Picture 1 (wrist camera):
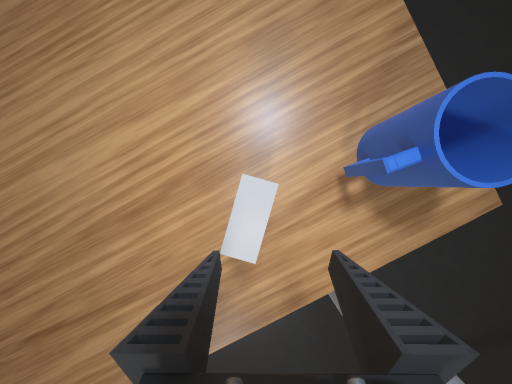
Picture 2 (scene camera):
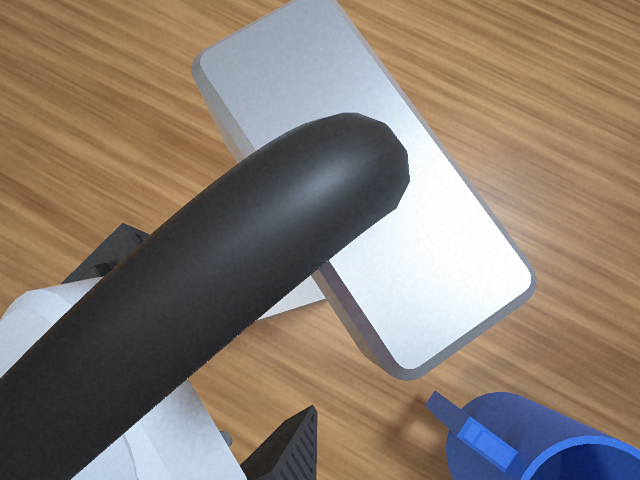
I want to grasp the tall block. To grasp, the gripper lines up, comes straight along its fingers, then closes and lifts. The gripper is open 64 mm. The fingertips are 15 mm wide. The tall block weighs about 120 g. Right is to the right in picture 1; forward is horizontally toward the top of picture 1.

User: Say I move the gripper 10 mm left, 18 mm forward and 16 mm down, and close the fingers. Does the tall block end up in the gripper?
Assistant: Yes

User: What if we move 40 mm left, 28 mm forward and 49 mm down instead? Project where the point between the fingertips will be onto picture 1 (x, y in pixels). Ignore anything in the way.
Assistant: (222, 203)

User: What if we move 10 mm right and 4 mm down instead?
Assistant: (290, 257)

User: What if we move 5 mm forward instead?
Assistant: (275, 252)

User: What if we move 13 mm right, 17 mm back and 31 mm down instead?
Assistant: (287, 265)

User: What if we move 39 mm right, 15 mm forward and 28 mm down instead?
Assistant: (324, 224)

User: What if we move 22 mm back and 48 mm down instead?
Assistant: (269, 261)

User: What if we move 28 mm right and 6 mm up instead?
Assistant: (327, 264)

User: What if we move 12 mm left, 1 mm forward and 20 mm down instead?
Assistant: (254, 246)
